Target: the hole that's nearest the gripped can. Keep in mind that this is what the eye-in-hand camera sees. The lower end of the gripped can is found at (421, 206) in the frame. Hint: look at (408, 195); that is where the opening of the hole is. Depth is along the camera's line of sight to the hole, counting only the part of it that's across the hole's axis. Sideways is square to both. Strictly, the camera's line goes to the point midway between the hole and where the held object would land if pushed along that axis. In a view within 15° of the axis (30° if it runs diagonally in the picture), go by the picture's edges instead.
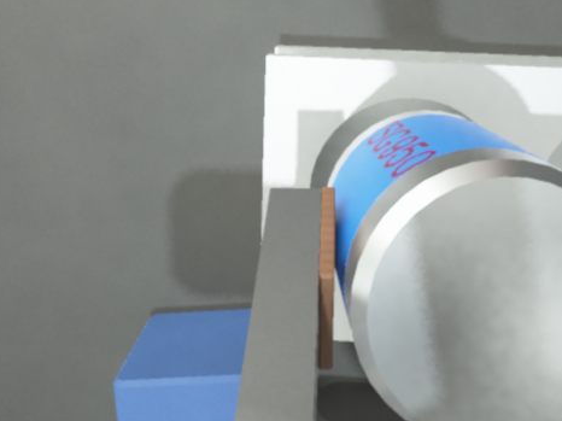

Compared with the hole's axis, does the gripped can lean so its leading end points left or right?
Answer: Left
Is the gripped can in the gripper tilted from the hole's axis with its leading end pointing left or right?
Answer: Left
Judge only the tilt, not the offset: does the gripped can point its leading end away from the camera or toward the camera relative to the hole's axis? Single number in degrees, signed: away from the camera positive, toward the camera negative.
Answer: 0
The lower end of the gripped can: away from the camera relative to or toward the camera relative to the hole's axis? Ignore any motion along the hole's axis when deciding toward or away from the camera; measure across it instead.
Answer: Toward
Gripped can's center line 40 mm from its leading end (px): (485, 288)
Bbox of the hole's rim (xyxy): [309, 98, 507, 288]
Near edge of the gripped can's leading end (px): (390, 124)
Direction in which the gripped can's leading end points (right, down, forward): [-0.08, -0.09, 0.99]
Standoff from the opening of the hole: 21 mm
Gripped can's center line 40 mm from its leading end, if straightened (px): (458, 298)
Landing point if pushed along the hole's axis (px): (409, 176)
